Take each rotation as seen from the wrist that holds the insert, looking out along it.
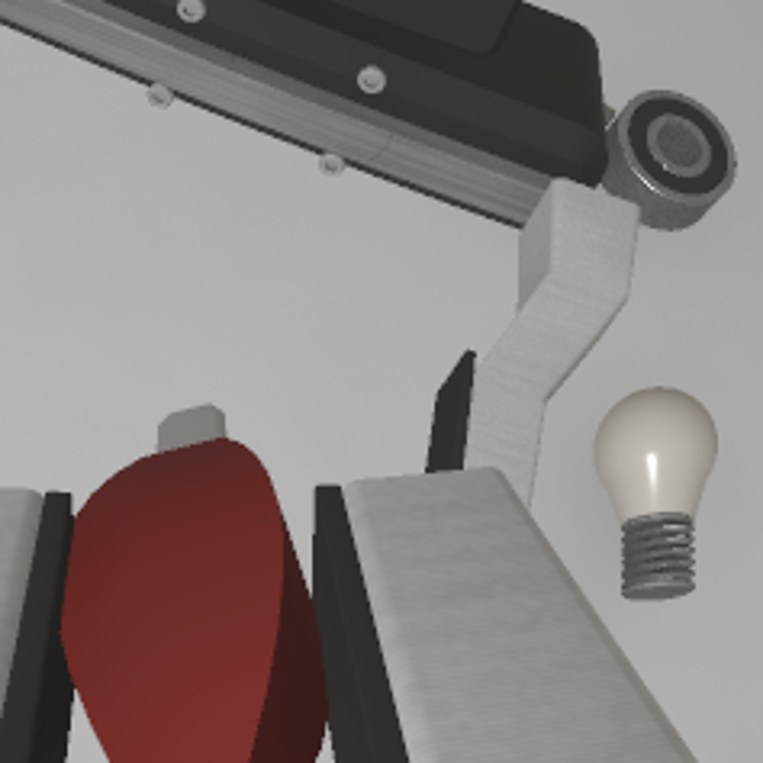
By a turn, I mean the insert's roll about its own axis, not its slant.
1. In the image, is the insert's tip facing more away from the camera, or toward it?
away

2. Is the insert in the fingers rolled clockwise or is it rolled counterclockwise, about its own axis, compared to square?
counterclockwise
